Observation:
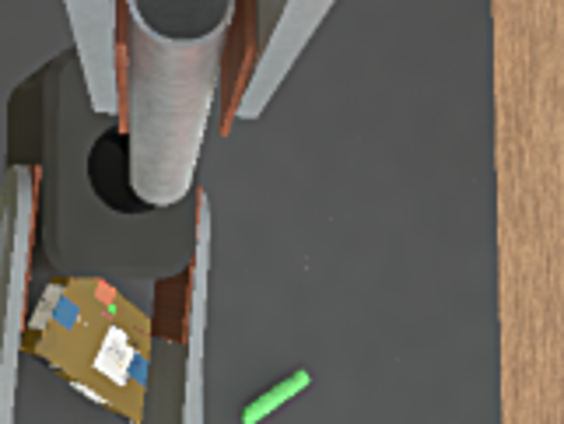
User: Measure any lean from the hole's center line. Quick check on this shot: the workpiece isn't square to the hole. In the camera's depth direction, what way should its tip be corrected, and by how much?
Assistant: Toward the camera, 14°
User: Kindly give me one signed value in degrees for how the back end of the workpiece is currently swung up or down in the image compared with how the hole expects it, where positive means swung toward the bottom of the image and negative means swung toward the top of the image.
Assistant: -12°
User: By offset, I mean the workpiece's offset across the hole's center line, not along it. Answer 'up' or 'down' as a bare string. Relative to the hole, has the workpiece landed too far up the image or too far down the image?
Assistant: down
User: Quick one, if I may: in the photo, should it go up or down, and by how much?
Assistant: Up, 2 mm
